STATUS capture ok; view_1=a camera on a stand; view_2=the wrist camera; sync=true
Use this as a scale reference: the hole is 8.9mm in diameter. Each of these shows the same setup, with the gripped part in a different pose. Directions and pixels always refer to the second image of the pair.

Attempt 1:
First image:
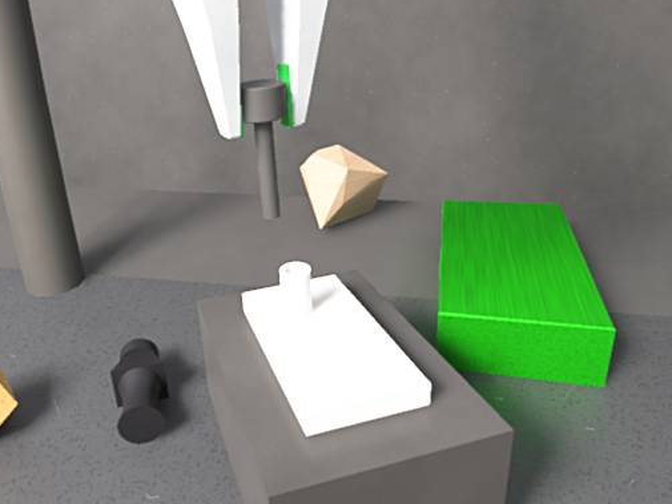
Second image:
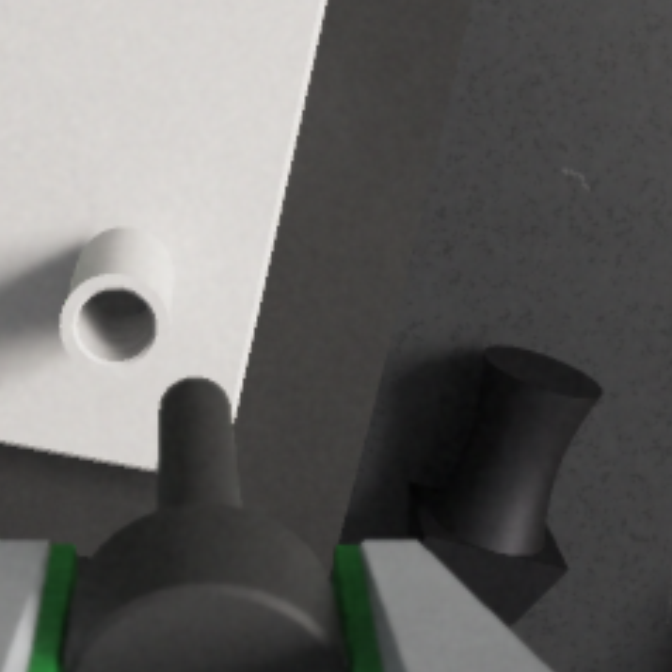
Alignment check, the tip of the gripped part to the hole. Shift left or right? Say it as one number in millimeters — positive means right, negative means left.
-9

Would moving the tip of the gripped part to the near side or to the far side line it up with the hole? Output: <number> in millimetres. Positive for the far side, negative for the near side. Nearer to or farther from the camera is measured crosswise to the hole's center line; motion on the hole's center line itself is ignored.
1
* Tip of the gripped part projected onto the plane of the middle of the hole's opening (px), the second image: (196, 323)

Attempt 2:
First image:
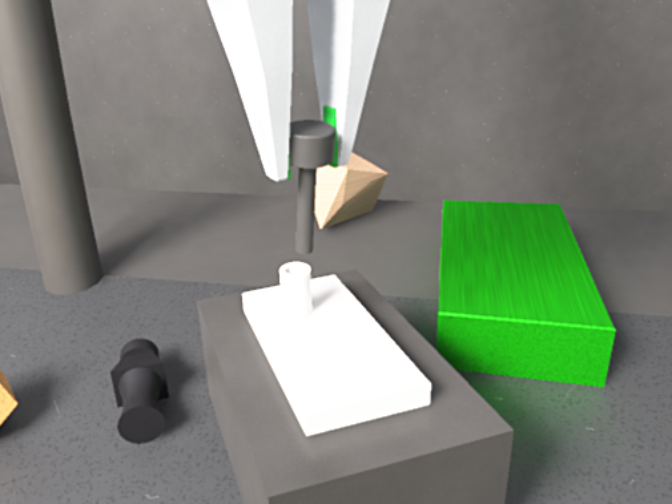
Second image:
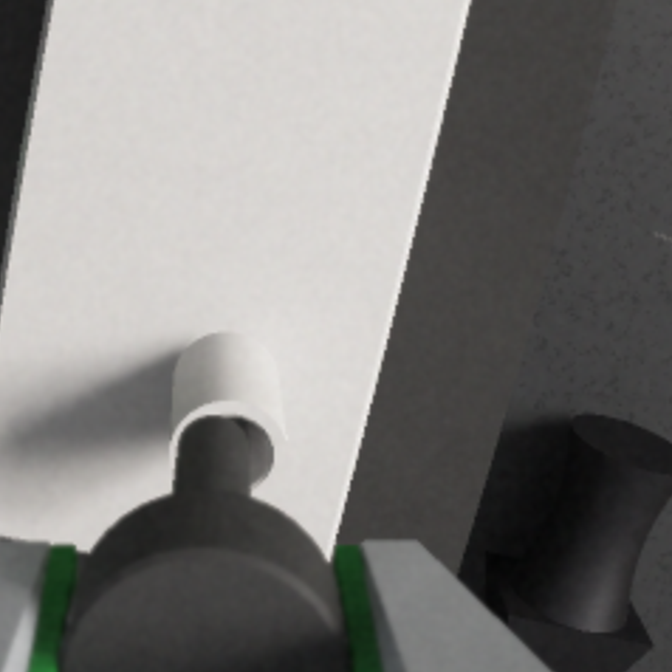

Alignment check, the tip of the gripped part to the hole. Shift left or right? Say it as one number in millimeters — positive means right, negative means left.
2

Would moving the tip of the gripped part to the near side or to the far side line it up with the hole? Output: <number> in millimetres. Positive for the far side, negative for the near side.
6
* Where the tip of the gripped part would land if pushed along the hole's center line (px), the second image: (212, 406)

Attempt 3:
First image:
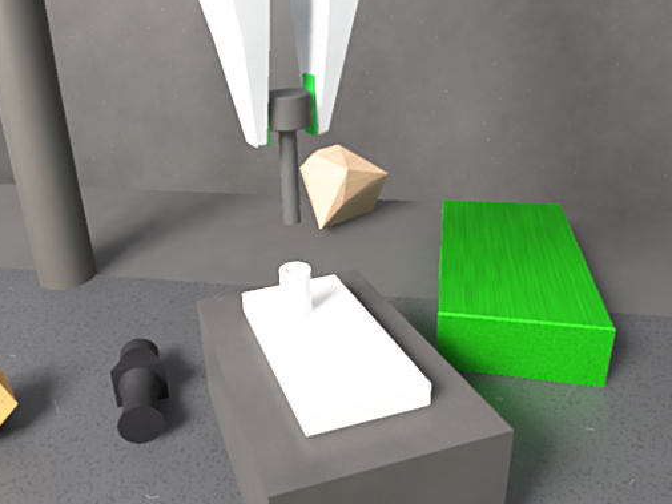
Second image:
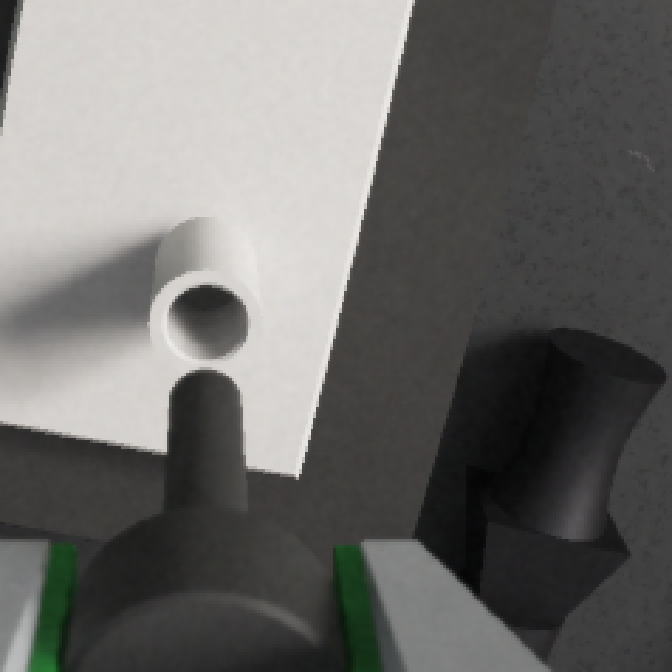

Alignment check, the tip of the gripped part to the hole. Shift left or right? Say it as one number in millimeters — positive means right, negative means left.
0

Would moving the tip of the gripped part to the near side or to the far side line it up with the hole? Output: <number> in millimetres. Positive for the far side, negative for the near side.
0
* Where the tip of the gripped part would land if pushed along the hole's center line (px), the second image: (205, 324)

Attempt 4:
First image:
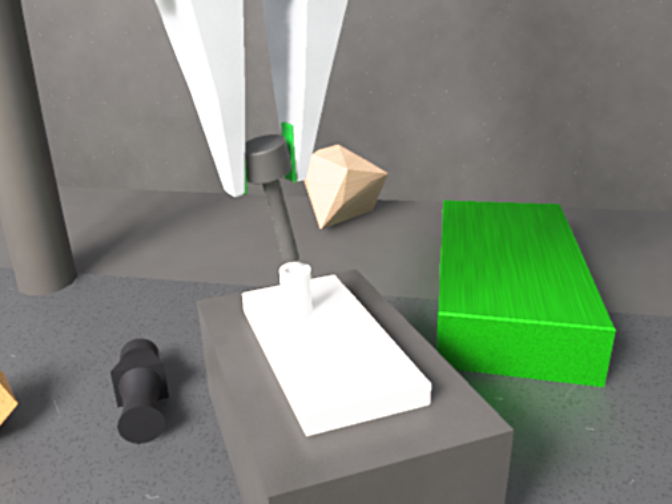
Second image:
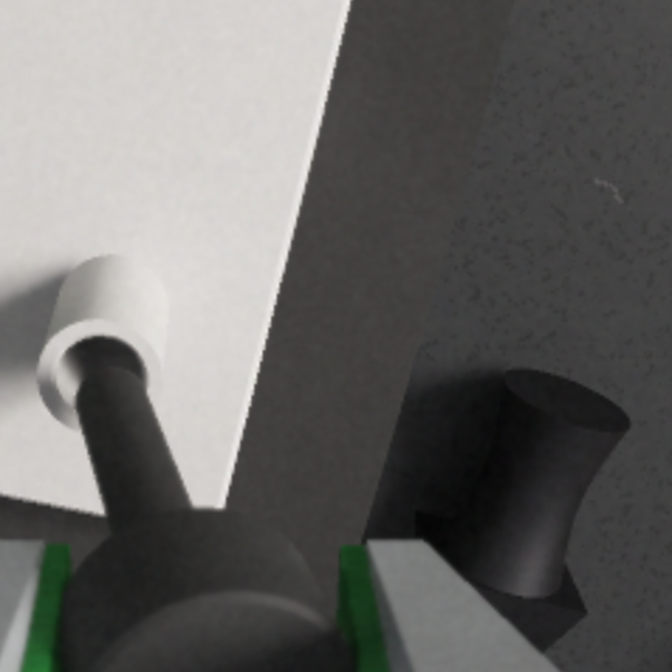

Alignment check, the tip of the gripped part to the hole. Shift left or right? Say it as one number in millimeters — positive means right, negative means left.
-1

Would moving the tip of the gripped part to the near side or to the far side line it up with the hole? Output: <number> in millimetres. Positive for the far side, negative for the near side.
0
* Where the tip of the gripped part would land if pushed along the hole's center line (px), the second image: (114, 378)
